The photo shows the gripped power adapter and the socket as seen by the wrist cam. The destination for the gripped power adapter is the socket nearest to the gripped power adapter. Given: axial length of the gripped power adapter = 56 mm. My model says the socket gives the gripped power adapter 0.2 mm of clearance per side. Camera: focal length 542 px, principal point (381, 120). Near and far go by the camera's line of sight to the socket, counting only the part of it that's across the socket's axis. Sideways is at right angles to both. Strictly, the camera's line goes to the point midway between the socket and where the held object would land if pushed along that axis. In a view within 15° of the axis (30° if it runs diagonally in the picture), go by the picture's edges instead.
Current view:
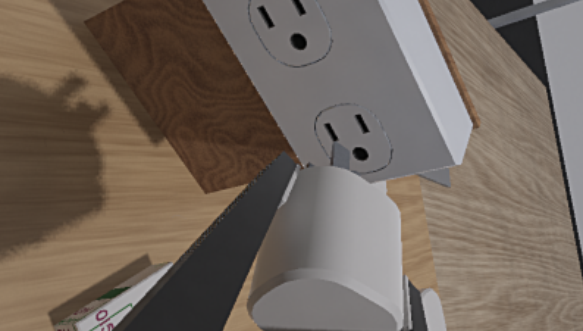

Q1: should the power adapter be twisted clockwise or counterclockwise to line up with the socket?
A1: clockwise
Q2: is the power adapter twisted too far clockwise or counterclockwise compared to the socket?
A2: counterclockwise
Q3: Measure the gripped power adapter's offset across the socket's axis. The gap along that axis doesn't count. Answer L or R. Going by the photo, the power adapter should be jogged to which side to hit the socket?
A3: L
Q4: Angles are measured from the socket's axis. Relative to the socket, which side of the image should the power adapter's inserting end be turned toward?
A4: Right
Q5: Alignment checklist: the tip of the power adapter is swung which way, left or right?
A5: left
